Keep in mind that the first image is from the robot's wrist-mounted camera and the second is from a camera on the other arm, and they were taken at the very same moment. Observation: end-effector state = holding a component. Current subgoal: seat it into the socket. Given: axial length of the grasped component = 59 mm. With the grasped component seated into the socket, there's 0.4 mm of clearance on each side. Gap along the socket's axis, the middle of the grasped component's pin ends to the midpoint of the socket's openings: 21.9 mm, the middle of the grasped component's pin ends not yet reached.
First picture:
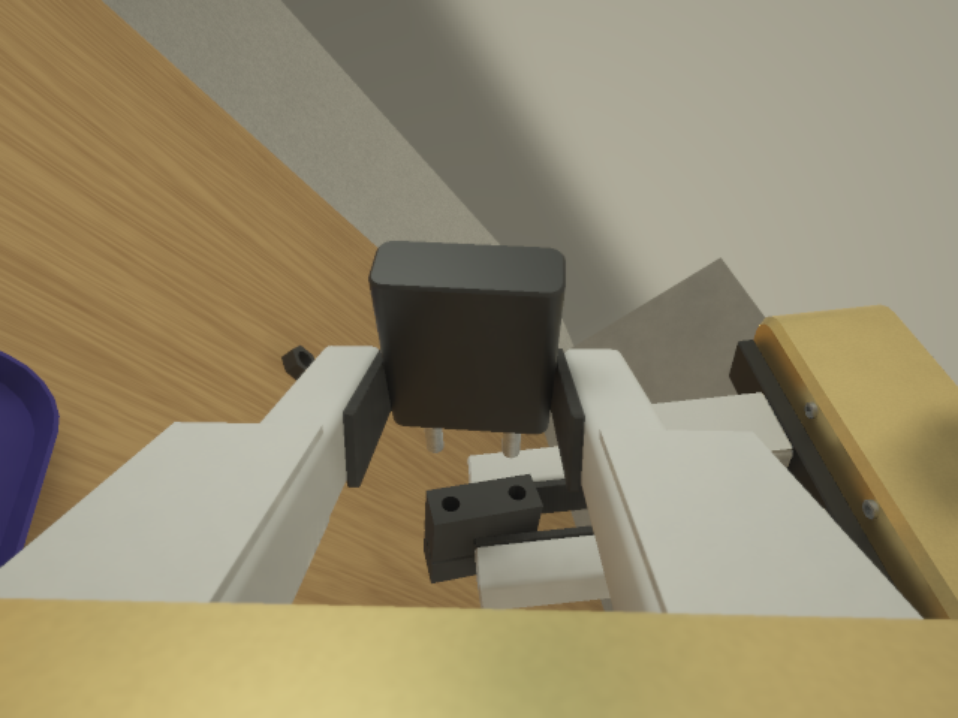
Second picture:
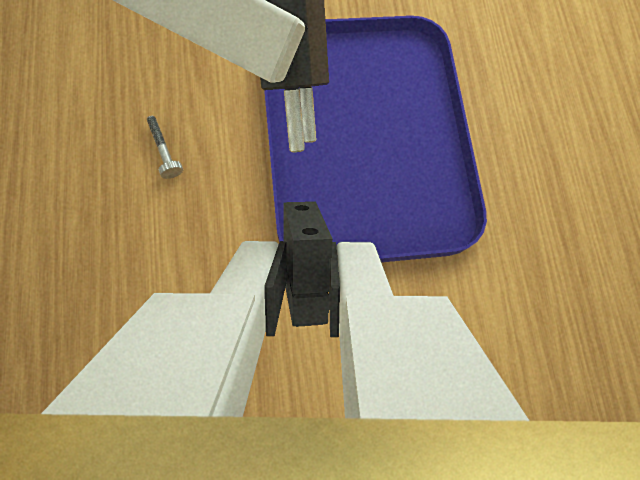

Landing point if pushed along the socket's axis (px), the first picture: (467, 502)
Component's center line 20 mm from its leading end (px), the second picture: (298, 76)
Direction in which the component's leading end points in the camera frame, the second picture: [0.07, 0.94, 0.34]
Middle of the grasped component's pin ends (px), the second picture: (304, 146)
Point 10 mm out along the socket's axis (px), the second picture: (306, 188)
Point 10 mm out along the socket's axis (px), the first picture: (487, 475)
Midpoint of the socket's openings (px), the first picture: (484, 498)
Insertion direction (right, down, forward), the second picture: [-0.04, 0.90, 0.43]

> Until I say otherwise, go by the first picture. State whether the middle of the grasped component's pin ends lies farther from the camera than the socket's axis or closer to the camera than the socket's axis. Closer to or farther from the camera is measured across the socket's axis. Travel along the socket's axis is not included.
Closer

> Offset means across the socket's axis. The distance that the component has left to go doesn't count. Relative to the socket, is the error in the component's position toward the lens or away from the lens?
Toward the lens
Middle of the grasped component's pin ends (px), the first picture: (472, 449)

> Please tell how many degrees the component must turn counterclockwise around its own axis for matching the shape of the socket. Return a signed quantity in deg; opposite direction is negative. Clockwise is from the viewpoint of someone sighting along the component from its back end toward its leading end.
19

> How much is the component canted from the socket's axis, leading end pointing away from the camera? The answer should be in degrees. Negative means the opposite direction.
7

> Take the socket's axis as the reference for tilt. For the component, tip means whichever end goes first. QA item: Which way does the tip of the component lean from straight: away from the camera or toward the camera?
The tip leans 7° away from the camera.
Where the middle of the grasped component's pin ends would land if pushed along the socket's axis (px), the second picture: (302, 213)
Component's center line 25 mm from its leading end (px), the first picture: (471, 385)

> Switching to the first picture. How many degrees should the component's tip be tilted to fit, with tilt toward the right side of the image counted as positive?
-4°

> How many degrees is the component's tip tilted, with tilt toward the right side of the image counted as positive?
4°
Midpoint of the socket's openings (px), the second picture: (305, 218)

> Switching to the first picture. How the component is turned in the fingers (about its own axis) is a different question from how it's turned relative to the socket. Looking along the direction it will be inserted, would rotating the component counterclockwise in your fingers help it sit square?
Yes

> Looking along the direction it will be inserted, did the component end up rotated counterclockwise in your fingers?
No

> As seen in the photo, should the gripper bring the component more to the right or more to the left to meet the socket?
It should bring it more to the right.

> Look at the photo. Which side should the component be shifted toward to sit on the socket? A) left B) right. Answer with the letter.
B

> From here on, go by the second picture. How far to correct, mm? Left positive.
-1.0 mm

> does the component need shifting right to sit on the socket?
yes
